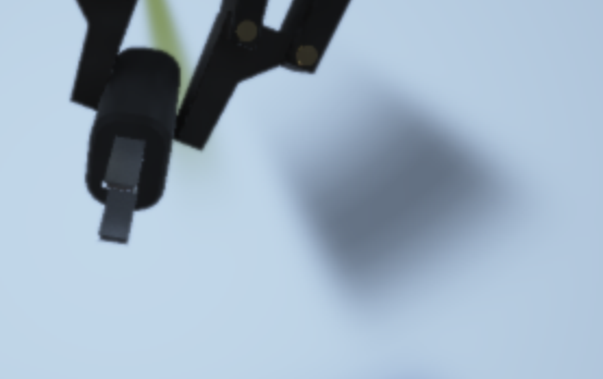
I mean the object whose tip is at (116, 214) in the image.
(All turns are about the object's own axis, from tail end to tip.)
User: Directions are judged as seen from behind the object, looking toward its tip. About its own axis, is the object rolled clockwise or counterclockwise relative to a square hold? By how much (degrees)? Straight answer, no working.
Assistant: Clockwise, 14°
